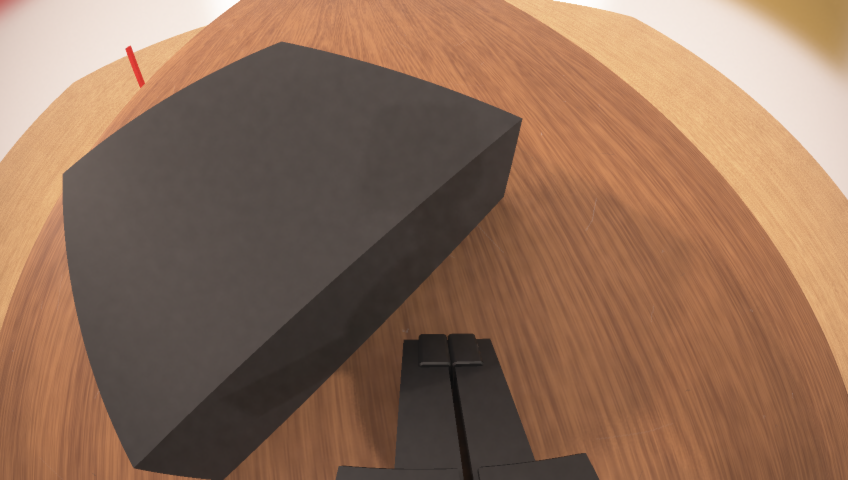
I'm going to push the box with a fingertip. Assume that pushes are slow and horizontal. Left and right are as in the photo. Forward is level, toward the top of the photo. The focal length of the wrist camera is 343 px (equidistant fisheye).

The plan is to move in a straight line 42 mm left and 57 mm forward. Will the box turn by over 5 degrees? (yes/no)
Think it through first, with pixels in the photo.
The push goes from (446, 353) to (346, 226).
In the photo, it goes mostly up.
The center of mass is at (240, 175). Projected to the push's height, it's at (248, 193).
The push's line passes right of the center of mass.
Pushing up, right of the center of mass, turns it counterclockwise.
Answer: yes

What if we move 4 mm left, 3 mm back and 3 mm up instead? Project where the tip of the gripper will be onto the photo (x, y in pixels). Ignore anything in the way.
(434, 360)

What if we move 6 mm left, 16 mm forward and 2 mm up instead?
(427, 311)
